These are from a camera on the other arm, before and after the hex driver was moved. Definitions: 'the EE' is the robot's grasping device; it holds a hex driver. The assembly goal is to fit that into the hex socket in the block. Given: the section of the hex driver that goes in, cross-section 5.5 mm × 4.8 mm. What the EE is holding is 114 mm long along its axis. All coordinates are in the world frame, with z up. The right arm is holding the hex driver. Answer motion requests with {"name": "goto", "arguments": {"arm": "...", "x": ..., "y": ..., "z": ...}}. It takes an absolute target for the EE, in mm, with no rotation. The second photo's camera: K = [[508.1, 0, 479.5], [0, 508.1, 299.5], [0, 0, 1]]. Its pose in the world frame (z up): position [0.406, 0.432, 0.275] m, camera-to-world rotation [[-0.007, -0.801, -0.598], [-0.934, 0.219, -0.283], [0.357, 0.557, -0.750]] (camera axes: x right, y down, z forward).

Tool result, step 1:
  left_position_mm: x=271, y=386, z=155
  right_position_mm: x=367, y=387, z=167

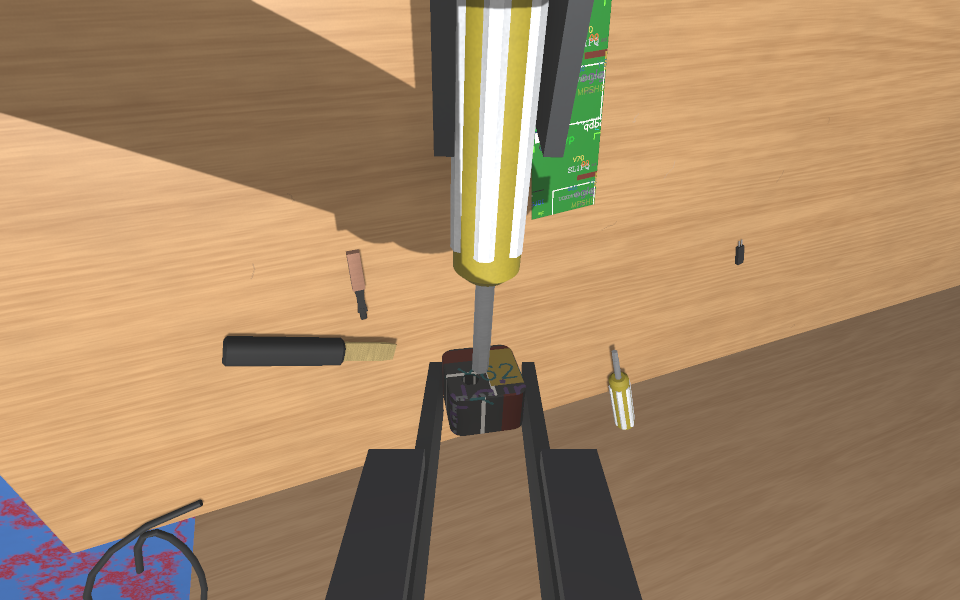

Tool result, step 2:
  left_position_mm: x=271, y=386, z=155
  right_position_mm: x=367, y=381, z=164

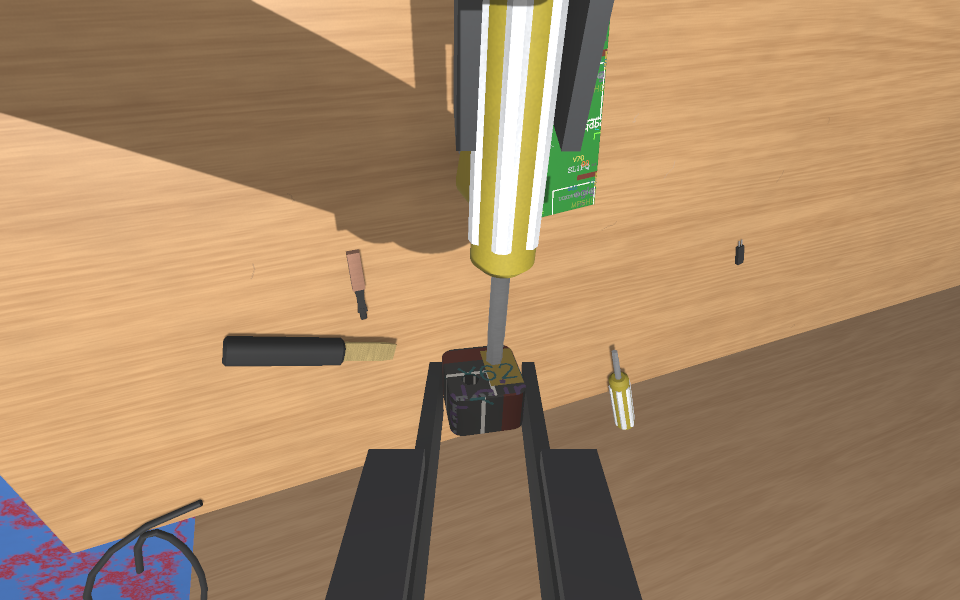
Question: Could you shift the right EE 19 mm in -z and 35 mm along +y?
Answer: {"name": "goto", "arguments": {"arm": "right", "x": 367, "y": 416, "z": 145}}
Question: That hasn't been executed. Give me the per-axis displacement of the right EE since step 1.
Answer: x=0, y=-6, z=-3
